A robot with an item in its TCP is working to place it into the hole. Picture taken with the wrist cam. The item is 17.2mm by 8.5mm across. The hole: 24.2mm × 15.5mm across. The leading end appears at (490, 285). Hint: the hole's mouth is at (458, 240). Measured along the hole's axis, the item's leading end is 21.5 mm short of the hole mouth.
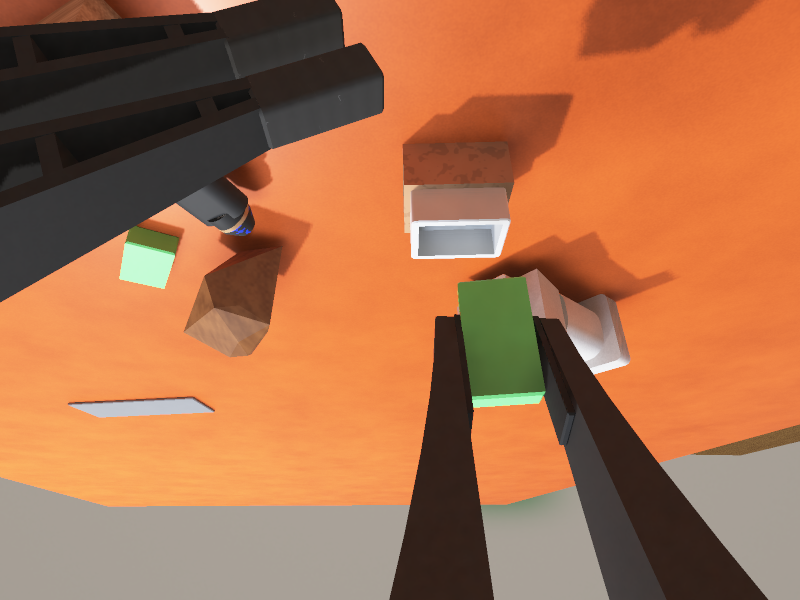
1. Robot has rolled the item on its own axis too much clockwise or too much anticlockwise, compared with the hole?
anticlockwise
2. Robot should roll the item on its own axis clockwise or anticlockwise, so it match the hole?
clockwise
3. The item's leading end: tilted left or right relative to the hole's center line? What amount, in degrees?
1° left
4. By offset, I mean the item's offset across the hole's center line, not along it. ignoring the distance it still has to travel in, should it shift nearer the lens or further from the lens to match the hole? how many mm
further from the lens, 8.8 mm
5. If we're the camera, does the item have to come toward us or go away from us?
away from us
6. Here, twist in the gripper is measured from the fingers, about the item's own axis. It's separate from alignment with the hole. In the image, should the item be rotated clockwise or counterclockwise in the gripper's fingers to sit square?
clockwise
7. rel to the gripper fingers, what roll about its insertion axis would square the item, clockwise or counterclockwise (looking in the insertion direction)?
clockwise
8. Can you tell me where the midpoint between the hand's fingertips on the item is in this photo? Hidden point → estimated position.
(494, 328)
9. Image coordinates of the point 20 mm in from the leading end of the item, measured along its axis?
(500, 357)
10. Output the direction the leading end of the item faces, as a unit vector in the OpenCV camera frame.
[-0.04, -0.89, 0.45]
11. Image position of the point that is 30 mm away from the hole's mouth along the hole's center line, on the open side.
(467, 331)
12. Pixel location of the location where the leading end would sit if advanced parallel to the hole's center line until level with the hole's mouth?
(481, 220)
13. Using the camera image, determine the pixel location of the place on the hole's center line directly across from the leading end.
(464, 304)
